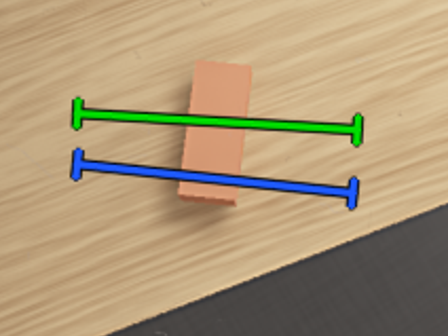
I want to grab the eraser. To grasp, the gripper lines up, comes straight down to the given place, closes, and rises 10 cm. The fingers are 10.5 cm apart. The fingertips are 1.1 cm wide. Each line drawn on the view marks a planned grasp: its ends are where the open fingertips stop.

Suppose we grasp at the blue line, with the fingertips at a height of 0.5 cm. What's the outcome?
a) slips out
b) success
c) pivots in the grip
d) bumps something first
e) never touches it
b
